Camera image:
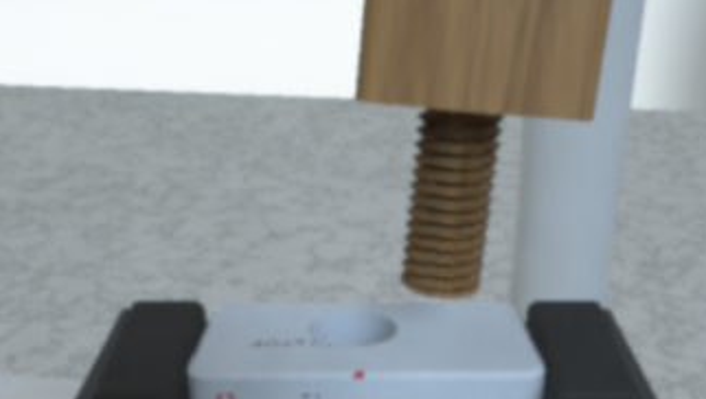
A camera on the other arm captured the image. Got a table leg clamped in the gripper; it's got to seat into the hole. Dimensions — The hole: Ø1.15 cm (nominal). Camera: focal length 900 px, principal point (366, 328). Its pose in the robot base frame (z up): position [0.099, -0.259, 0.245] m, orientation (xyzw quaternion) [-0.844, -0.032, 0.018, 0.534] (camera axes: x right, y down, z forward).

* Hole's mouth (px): (353, 328)
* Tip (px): (439, 285)
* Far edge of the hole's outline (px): (355, 312)
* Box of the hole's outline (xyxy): [308, 312, 397, 346]
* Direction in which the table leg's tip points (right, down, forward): [-0.08, 0.91, 0.40]
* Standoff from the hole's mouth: 7.1 mm
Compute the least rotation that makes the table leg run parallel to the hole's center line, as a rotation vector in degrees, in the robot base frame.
[0, -5, 0]
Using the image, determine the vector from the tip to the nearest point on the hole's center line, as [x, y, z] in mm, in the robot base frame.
[-10.8, 2.3, -0.2]
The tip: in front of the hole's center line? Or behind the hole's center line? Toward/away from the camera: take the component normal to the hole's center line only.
In front
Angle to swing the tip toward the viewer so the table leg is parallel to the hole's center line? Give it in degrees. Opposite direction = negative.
+1
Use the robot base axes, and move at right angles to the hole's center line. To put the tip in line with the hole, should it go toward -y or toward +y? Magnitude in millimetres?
+y, 2.3 mm
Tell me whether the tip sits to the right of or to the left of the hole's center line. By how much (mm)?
Right, 10.7 mm
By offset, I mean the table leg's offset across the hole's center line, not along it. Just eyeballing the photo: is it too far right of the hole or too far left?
It's too far right.
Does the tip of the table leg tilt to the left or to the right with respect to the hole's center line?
Left
